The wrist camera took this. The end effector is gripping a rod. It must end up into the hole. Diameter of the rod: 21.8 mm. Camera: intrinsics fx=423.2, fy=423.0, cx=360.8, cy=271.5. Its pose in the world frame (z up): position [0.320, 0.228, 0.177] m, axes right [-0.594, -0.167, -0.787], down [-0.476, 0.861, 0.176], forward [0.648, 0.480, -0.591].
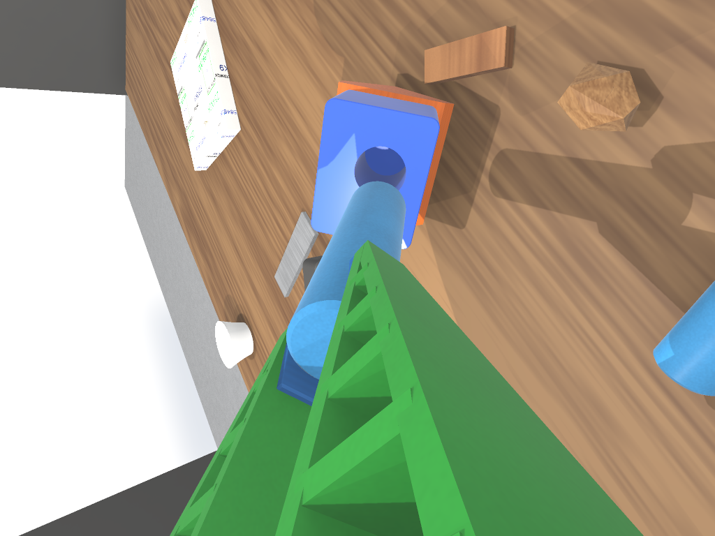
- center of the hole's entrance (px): (380, 172)
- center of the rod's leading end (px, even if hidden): (377, 208)
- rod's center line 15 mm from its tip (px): (373, 221)
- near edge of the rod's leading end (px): (385, 185)
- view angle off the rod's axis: 20 deg
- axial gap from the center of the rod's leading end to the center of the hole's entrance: 29.3 mm
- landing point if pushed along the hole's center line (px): (384, 186)
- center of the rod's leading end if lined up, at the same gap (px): (372, 192)
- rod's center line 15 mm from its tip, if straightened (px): (373, 221)
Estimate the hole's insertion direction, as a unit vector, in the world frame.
[0.71, 0.00, -0.70]
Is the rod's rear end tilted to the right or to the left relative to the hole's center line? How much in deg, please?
0 deg
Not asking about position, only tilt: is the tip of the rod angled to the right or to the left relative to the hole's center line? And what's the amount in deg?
0 deg
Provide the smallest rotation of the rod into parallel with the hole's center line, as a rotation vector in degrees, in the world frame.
[0, 0, 0]
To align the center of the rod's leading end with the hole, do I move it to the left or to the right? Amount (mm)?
left, 3.6 mm
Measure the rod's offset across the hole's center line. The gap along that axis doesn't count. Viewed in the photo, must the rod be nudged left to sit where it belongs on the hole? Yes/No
Yes
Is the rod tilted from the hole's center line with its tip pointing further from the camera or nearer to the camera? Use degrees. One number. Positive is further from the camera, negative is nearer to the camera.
0
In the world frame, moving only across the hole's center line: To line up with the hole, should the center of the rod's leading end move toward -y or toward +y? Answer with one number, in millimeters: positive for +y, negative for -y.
-5.6
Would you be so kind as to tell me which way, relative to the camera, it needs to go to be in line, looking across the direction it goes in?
Toward the camera
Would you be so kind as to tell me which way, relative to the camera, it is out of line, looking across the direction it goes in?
Away from the camera
